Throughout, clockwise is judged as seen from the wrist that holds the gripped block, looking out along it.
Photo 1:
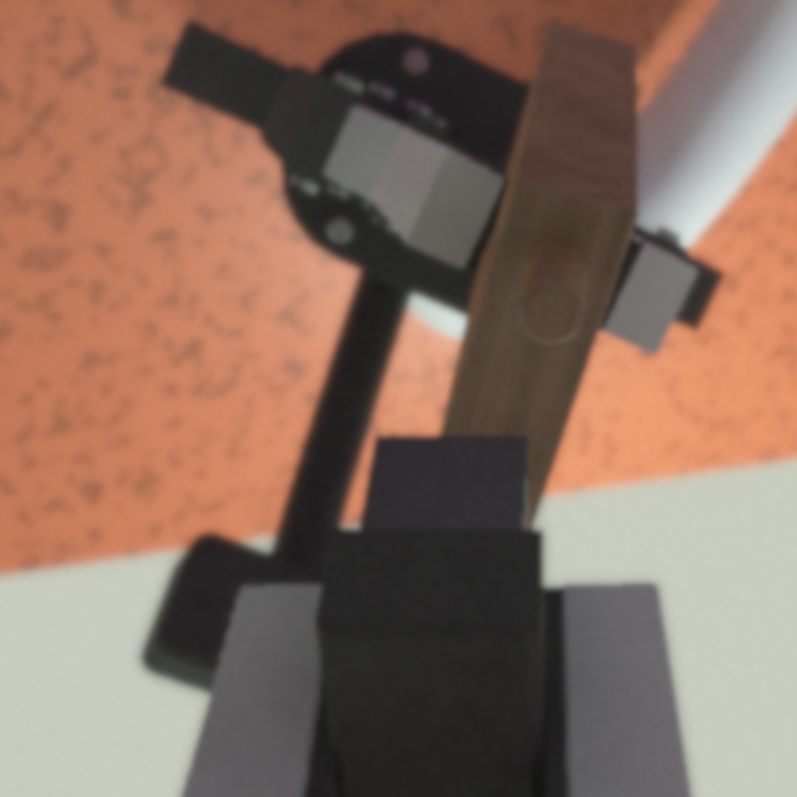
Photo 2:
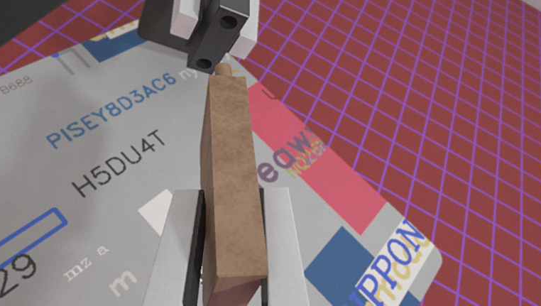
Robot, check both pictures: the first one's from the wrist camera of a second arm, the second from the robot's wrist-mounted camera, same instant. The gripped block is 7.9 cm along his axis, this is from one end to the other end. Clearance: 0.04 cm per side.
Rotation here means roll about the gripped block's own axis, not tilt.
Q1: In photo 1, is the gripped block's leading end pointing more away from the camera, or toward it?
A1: Toward
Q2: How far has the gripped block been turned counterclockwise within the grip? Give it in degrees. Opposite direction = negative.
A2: -11
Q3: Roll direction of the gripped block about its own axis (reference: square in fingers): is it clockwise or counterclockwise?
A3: Clockwise
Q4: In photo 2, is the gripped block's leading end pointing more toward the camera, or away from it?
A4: Away
